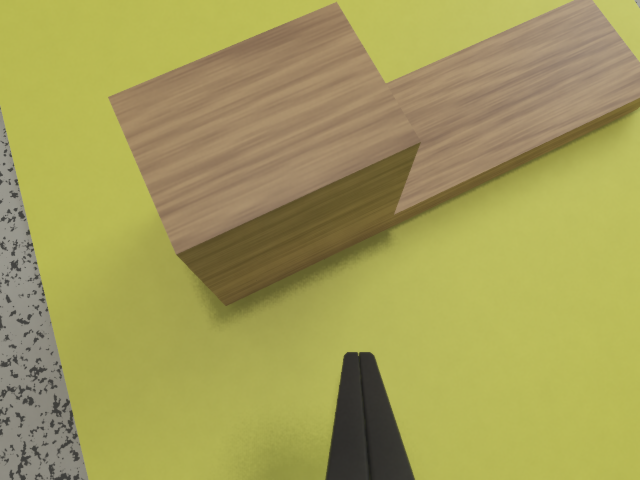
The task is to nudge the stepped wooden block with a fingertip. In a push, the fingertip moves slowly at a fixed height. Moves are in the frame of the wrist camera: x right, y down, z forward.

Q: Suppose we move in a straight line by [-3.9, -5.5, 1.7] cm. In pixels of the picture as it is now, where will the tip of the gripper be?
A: [226, 166]

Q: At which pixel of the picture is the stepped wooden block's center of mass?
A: [340, 154]

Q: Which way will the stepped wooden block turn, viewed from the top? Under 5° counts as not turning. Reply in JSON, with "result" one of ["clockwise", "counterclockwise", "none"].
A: {"result": "clockwise"}
